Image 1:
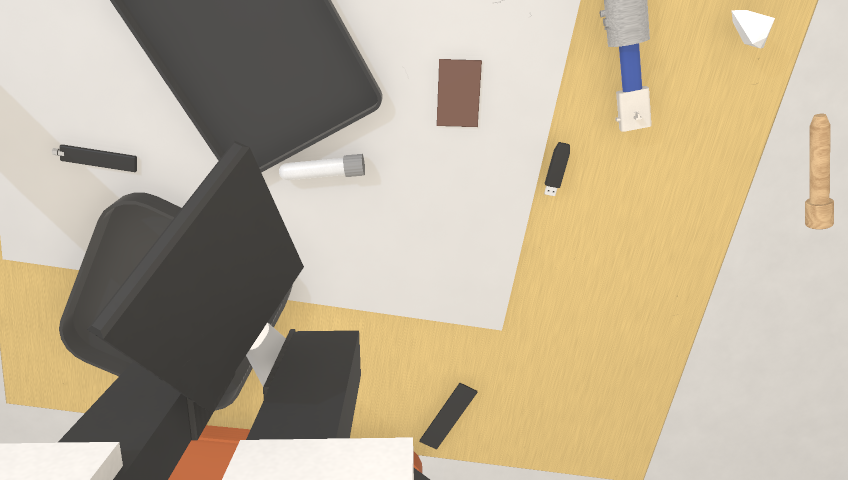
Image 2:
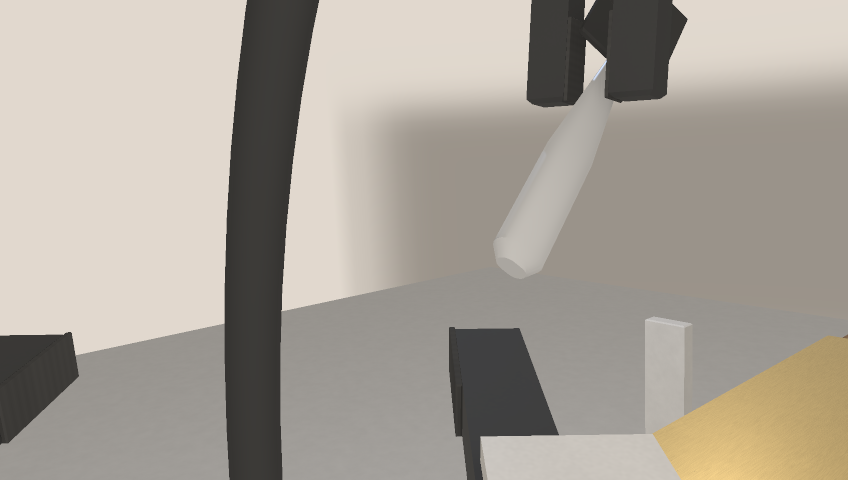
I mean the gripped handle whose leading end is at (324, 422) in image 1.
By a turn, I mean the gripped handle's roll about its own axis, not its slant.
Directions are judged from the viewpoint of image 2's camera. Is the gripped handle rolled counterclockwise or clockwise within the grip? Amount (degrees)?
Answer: Counterclockwise, 28.5°
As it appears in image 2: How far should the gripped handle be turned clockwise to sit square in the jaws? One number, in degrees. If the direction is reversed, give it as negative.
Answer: 28.5
